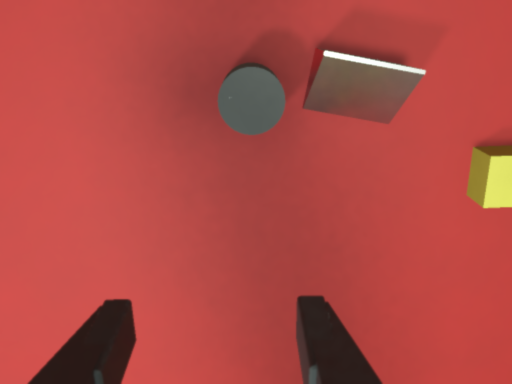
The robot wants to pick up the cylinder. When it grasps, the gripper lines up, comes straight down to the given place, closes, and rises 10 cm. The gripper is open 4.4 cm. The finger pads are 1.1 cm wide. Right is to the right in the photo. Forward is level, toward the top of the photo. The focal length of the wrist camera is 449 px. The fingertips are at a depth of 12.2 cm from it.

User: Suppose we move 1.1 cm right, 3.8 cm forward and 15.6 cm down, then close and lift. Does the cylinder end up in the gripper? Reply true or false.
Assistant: true

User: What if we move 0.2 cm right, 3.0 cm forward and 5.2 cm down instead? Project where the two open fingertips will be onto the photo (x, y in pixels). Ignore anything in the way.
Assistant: (165, 160) and (288, 158)

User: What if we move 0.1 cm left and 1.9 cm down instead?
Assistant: (145, 282) and (286, 279)

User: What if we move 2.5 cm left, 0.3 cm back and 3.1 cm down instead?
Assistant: (82, 272) and (212, 270)
